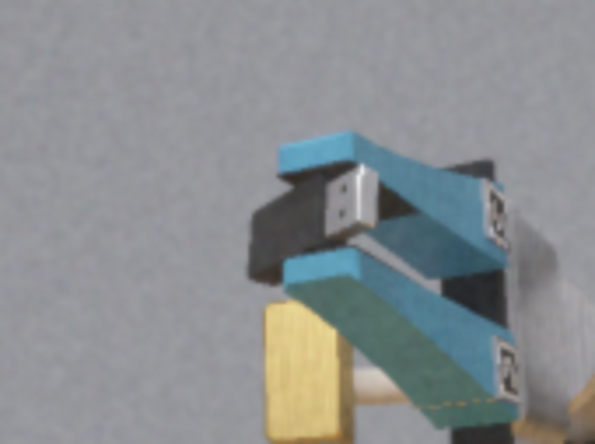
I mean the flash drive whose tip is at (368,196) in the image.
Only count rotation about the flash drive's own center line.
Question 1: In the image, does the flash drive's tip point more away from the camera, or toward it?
Toward
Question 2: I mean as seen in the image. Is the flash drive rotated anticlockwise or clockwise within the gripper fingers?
Clockwise
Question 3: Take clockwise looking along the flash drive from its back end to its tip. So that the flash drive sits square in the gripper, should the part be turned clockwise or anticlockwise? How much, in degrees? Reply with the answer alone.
Clockwise, 7°
